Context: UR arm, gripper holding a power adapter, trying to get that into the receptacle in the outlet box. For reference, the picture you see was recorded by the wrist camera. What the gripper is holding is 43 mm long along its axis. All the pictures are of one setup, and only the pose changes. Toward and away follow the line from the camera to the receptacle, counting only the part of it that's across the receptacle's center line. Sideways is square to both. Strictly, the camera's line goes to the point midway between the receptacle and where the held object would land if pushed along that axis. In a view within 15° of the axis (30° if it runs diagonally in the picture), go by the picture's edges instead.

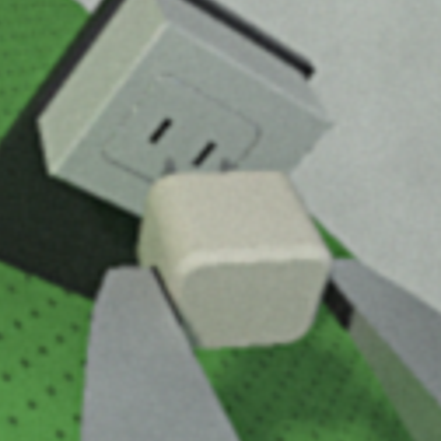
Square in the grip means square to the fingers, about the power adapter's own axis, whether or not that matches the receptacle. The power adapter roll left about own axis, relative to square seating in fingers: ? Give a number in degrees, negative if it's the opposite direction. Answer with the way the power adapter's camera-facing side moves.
0
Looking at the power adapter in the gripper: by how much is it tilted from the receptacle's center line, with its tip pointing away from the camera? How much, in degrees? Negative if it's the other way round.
0
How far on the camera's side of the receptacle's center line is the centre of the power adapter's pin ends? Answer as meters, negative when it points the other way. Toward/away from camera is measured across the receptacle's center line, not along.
-0.0026
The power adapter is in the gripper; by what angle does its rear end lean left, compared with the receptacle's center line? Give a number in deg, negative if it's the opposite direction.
0

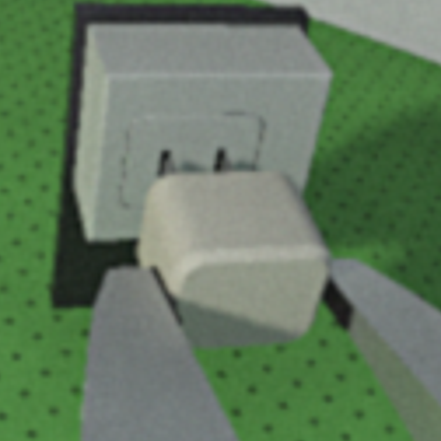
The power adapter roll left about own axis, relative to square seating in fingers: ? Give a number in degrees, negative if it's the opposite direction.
0
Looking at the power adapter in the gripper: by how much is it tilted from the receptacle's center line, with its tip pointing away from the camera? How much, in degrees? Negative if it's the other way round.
0
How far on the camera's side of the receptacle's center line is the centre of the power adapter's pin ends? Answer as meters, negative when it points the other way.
0.0000
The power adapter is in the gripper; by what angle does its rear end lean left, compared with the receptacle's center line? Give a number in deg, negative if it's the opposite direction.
0

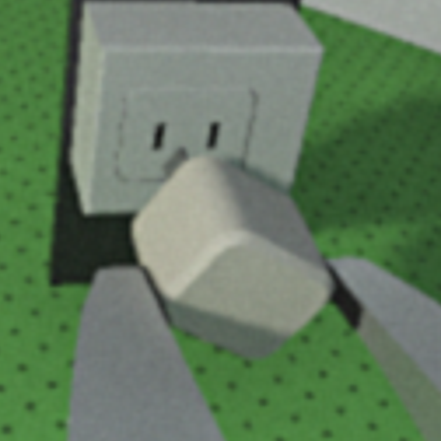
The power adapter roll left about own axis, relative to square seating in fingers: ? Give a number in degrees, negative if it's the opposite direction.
-31
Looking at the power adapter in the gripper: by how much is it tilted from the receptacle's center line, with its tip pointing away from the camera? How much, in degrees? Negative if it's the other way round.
0
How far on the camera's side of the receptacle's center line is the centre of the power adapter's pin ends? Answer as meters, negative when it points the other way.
-0.0022
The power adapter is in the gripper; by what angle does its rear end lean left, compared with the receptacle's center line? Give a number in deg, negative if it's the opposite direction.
0

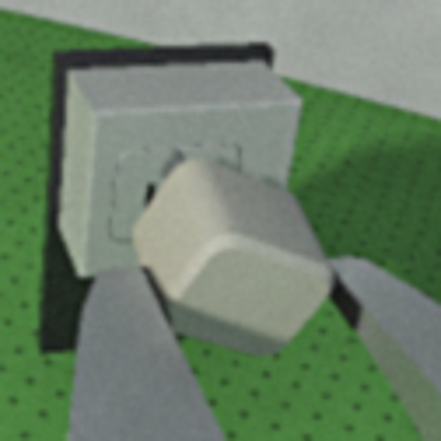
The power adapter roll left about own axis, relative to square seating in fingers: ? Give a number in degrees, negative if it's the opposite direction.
-24
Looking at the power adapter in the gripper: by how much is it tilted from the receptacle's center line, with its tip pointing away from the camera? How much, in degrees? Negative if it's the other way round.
-2
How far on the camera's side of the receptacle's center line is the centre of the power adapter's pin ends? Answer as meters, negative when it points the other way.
+0.0092
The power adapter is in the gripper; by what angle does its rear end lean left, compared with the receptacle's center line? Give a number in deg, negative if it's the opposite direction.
+8

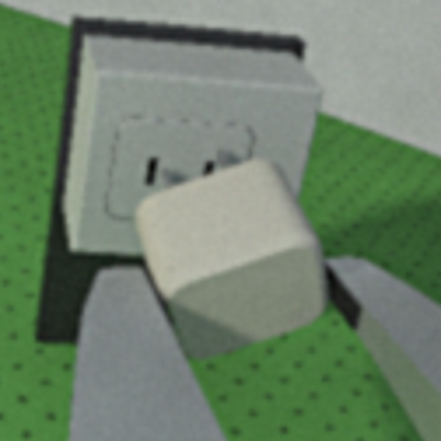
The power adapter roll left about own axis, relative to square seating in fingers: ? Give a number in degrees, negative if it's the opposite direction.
+22
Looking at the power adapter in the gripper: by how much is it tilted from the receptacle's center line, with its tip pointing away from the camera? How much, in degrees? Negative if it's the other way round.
-9

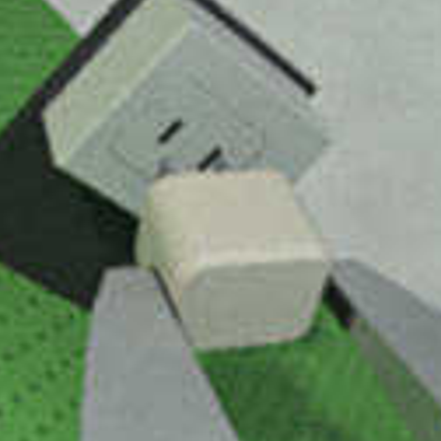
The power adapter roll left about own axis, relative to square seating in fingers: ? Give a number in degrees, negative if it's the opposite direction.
0
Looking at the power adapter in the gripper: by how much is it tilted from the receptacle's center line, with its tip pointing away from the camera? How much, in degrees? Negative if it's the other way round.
-2
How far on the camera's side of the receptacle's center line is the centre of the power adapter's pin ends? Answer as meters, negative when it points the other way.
0.0000
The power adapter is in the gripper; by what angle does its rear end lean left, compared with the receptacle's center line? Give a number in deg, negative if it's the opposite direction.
-1

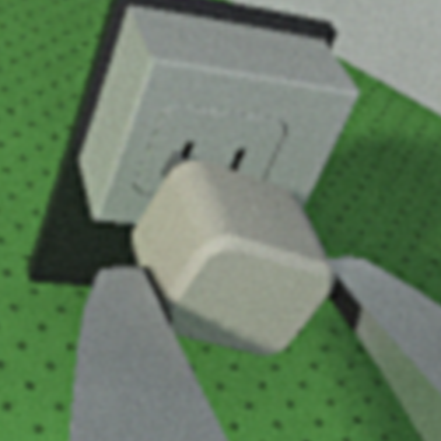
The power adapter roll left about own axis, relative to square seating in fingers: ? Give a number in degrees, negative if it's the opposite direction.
-21
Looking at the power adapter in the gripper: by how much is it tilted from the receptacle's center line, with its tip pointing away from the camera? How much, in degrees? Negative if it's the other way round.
+3

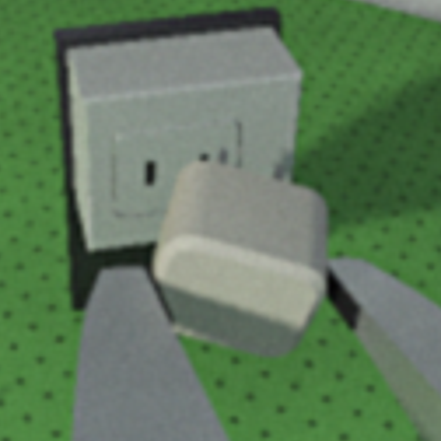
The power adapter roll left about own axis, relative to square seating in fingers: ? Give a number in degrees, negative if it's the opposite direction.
-6
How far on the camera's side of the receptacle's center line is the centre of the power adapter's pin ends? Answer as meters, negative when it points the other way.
+0.0031
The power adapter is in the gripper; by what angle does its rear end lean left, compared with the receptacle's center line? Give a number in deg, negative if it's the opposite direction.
+19
